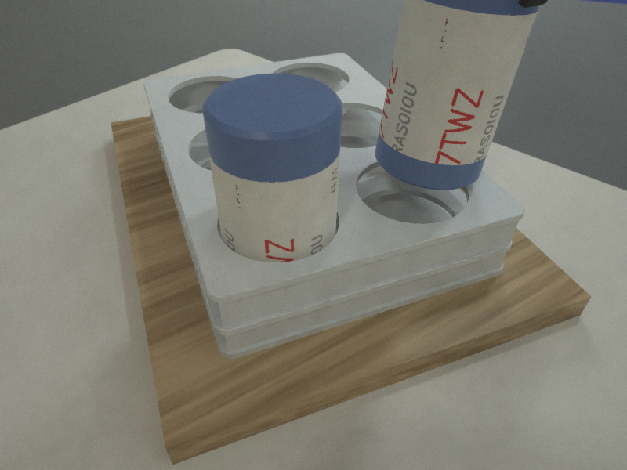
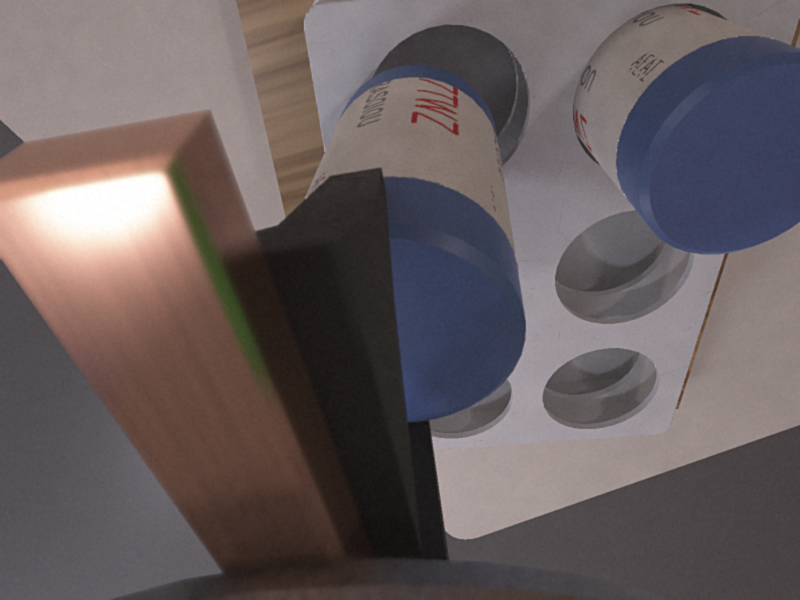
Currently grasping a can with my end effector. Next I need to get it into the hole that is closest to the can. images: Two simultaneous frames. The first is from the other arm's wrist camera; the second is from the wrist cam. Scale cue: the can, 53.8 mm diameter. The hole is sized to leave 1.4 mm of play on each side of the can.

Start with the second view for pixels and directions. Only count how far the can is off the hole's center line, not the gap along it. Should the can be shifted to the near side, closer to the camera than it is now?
Yes

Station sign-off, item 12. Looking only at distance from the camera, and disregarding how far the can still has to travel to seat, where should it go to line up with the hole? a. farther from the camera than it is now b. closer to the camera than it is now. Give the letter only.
b

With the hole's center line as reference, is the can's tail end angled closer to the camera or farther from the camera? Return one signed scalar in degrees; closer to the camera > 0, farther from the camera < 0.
-0.8

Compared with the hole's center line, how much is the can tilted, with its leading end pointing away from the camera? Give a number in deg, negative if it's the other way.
-0.8
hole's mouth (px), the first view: [411, 188]
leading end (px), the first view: [426, 163]
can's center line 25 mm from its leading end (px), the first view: [438, 118]
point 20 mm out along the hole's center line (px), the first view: [417, 154]
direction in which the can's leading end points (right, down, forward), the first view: [-0.09, 0.79, 0.61]
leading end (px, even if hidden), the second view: [416, 145]
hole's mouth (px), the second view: [447, 115]
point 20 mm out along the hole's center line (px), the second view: [453, 136]
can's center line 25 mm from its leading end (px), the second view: [412, 179]
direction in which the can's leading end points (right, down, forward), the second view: [0.08, -0.62, 0.78]
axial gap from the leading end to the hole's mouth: 7.7 mm
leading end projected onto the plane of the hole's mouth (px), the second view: [415, 137]
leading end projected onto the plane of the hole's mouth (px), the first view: [423, 176]

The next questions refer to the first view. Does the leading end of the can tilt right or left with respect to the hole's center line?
left
